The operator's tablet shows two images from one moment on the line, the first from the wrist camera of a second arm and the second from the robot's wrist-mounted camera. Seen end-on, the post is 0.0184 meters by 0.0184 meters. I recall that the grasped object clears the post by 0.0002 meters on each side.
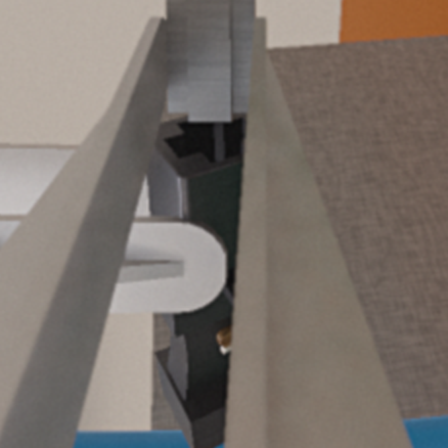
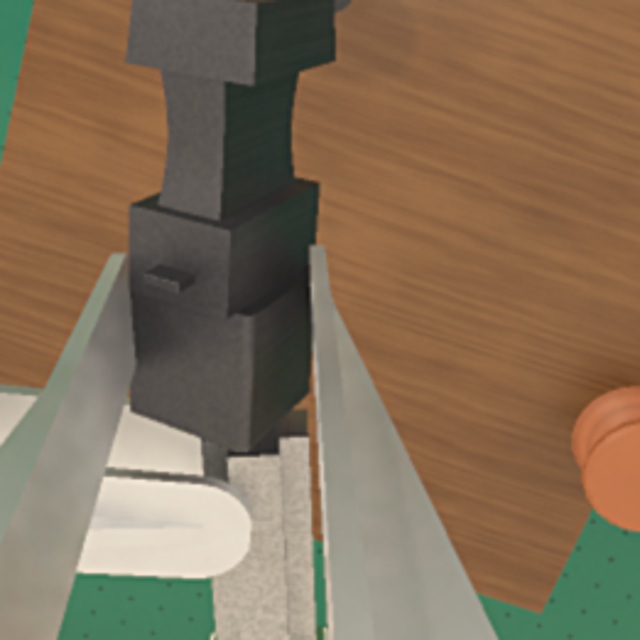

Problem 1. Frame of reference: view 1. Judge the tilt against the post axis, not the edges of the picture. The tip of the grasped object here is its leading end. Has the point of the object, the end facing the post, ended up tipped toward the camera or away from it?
Toward the camera

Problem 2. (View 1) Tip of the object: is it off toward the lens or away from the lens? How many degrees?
Toward the lens, 5°

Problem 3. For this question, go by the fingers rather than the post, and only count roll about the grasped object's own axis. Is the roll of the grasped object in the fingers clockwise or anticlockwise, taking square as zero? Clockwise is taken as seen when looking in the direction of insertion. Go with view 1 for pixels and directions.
Clockwise

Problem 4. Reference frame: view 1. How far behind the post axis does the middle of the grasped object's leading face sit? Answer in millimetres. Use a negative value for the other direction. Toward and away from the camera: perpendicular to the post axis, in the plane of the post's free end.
-5.5

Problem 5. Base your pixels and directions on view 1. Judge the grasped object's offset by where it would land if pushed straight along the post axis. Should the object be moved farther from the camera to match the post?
Yes

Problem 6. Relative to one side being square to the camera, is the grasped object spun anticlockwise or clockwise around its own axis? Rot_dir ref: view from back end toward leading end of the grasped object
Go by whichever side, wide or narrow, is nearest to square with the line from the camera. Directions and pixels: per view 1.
Clockwise

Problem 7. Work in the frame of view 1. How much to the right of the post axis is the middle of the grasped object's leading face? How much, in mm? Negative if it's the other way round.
-0.4

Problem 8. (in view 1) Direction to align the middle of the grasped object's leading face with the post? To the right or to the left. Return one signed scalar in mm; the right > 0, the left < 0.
+0.4

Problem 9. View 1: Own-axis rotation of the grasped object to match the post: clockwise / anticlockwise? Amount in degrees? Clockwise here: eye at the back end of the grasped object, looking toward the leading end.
Anticlockwise, 29°

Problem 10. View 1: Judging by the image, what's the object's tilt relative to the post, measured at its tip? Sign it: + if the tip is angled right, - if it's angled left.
-2°

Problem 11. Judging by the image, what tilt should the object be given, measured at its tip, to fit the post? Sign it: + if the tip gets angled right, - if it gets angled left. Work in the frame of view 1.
2°
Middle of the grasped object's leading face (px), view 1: (212, 136)
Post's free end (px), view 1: (213, 104)
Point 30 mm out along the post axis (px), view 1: (215, 231)
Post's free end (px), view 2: (255, 424)
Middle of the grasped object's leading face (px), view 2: (222, 400)
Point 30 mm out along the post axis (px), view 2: (246, 266)
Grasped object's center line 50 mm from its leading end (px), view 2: (233, 118)
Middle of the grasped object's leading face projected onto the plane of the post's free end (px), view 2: (223, 425)
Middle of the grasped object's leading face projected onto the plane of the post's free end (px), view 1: (212, 114)
